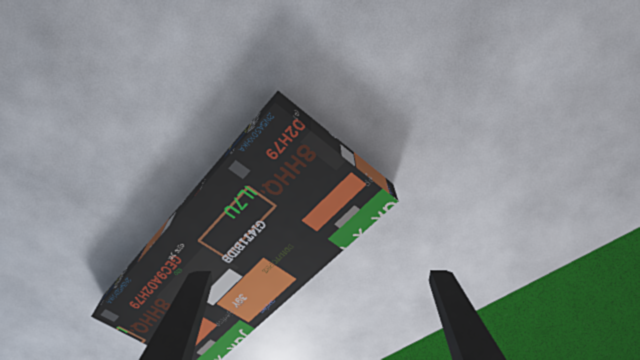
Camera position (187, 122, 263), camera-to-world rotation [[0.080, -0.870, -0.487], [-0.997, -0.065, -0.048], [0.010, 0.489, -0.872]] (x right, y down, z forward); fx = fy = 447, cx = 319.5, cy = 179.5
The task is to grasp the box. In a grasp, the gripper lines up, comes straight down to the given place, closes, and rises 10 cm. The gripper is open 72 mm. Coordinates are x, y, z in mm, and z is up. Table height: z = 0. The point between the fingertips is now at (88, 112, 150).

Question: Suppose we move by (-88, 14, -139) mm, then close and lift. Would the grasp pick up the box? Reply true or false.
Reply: false

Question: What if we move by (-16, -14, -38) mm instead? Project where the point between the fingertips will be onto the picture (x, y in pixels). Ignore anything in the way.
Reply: (349, 245)

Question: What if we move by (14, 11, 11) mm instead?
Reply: (287, 261)
